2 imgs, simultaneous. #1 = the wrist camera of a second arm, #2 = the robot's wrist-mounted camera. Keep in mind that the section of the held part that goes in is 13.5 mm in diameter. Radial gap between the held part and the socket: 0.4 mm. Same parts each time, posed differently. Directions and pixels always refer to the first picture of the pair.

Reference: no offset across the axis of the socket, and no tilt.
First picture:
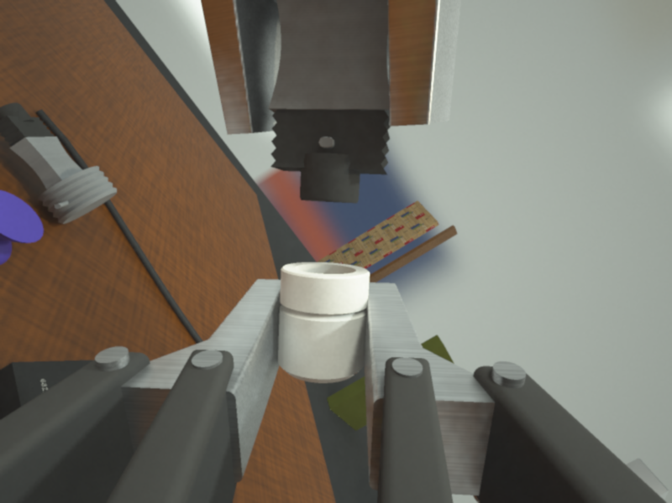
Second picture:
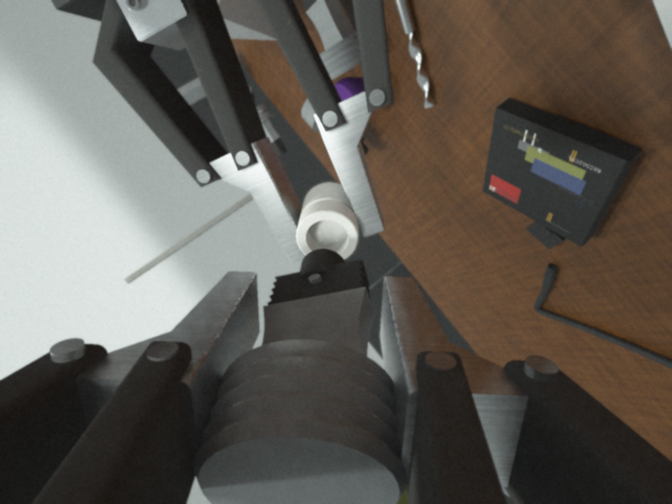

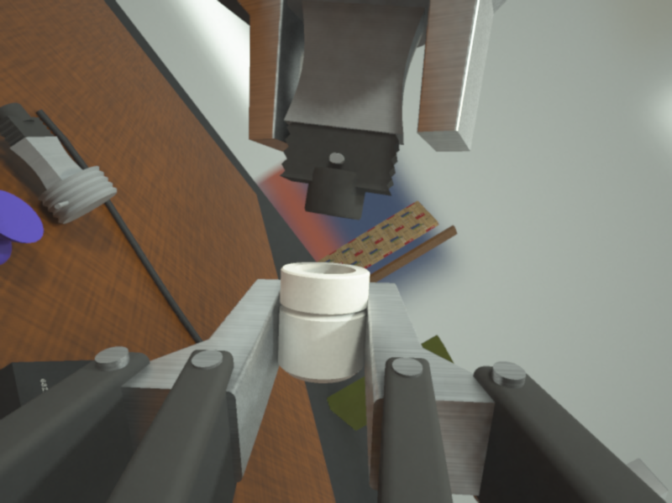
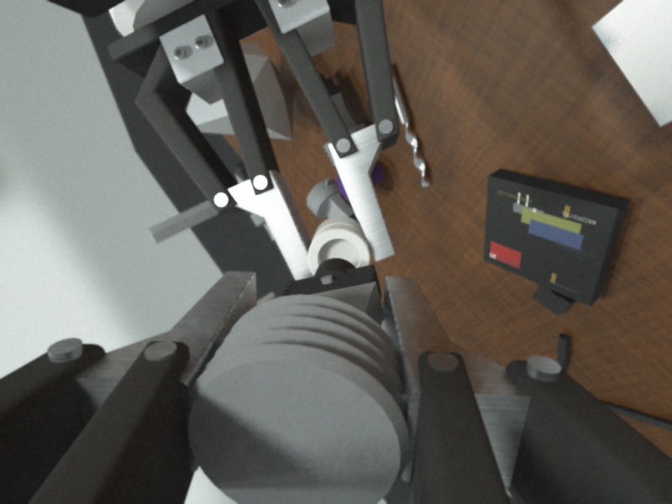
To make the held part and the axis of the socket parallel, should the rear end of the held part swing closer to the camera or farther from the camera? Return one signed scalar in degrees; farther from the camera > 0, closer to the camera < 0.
-2.1
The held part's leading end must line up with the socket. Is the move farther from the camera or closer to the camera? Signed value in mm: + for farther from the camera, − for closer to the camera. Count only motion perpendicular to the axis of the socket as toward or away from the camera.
-2
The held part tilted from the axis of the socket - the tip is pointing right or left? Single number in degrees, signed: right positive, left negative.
-6.2
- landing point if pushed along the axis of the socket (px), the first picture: [329, 267]

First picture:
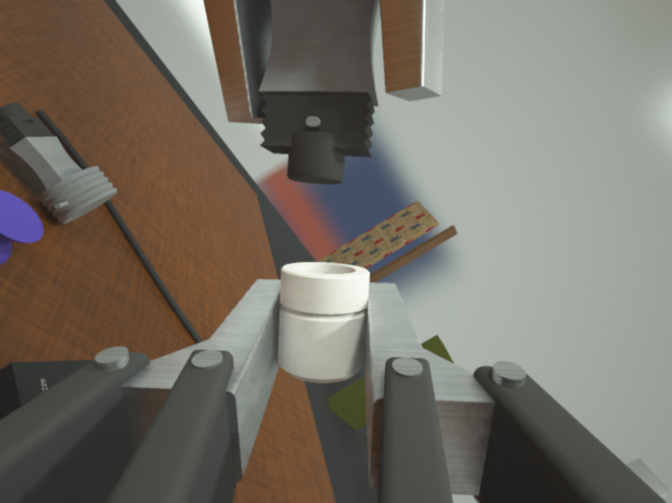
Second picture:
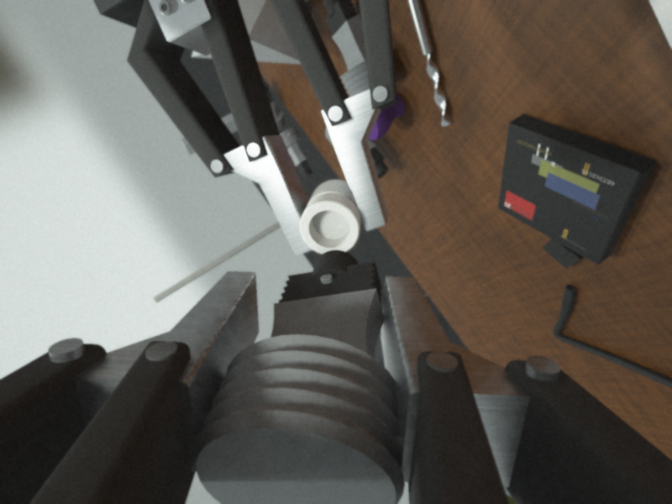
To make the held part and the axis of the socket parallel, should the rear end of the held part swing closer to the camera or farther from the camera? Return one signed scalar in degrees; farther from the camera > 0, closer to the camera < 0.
-3.3
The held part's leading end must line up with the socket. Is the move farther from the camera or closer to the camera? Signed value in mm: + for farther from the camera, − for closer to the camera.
-5
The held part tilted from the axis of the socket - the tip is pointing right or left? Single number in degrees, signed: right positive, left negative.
-1.1
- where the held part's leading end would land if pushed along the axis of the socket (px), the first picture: [311, 264]

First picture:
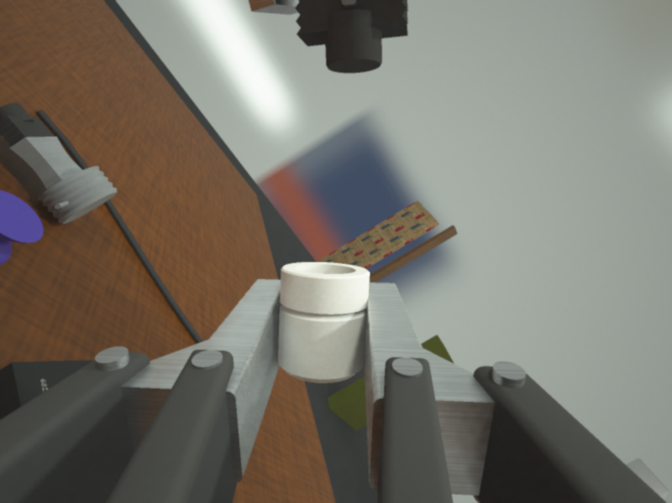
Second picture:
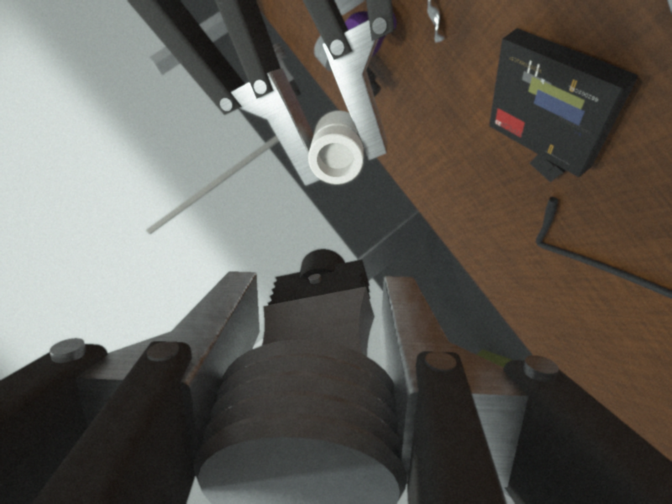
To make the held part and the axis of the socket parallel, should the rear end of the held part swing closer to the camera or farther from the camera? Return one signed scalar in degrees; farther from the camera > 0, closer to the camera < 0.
5.5
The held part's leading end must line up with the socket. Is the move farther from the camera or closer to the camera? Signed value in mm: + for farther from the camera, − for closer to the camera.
-8
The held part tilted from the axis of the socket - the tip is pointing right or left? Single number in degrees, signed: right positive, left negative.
5.0
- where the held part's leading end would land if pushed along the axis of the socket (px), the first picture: [343, 264]
